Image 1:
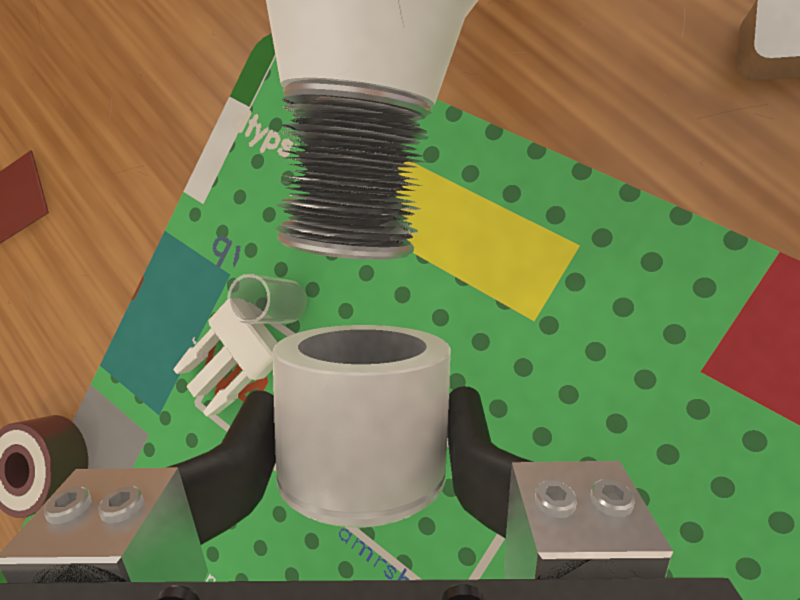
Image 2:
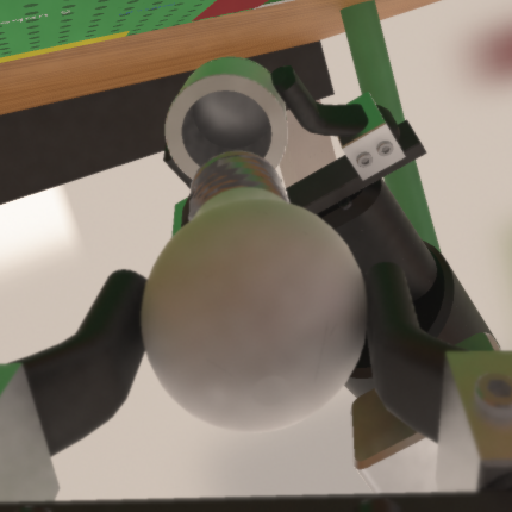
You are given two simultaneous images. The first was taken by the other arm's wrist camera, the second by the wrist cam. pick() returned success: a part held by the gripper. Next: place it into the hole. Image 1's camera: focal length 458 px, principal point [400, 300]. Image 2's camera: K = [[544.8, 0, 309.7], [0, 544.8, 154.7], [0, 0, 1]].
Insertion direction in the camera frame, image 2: [-0.07, -0.34, 0.94]
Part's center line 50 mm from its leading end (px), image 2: [255, 299]
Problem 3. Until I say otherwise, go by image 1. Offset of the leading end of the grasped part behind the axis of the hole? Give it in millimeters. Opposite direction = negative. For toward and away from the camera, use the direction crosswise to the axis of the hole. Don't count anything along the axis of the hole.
-10.1
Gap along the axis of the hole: 21.6 mm
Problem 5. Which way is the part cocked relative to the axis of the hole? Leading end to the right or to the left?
Left
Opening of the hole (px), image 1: [363, 344]
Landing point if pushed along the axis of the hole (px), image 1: [346, 358]
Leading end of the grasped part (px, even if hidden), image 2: [236, 192]
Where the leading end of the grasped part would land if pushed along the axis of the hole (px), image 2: [240, 164]
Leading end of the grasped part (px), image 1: [346, 246]
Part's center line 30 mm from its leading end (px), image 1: [361, 70]
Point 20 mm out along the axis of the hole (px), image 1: [363, 251]
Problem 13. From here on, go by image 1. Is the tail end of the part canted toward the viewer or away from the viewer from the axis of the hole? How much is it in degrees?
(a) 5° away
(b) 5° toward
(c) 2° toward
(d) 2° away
b
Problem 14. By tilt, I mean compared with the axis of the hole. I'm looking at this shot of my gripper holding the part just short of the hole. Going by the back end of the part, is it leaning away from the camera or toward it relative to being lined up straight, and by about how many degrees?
Toward the camera, 5°
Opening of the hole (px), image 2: [227, 134]
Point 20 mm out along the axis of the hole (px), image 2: [221, 156]
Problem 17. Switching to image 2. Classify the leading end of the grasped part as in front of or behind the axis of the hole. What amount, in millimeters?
Behind, 9.0 mm
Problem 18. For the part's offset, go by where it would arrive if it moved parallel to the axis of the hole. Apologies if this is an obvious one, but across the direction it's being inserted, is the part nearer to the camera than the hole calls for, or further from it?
further
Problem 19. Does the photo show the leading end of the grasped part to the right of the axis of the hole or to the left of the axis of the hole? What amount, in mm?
Right, 5.7 mm
